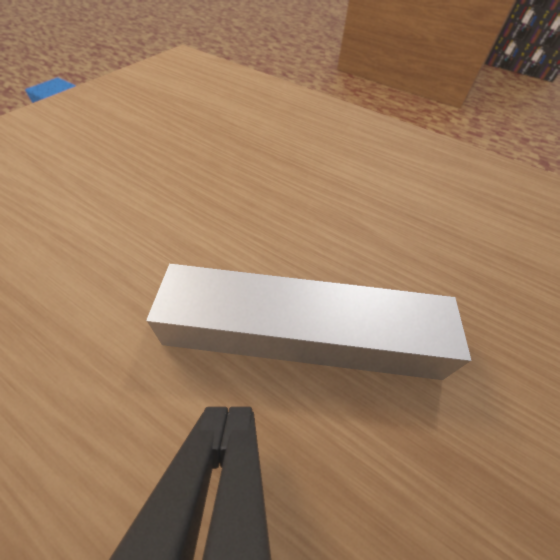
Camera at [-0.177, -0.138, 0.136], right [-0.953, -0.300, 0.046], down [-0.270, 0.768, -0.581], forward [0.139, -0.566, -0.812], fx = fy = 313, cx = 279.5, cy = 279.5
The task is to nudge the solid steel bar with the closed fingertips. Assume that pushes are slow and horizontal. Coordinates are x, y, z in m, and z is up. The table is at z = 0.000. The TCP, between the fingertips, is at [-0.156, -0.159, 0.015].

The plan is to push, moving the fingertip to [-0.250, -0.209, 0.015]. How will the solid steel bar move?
It slides along with almost no turn.

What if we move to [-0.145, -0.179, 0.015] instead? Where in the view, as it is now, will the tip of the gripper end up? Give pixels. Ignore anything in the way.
[222, 354]

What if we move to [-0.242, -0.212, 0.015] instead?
[468, 354]

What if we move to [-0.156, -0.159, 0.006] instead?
[230, 420]
